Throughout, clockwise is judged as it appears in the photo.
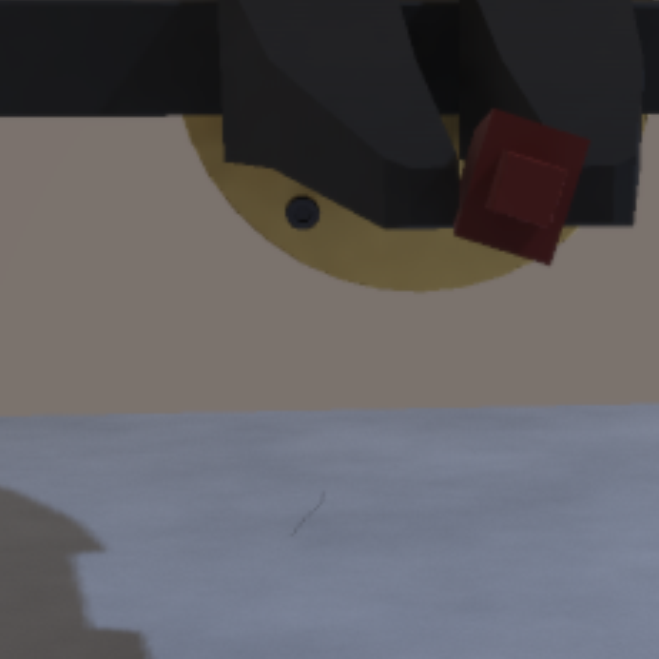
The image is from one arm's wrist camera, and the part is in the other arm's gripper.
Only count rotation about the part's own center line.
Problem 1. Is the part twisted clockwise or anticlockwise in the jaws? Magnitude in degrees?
18° clockwise

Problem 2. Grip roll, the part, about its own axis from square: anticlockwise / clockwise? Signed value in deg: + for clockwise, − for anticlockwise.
18
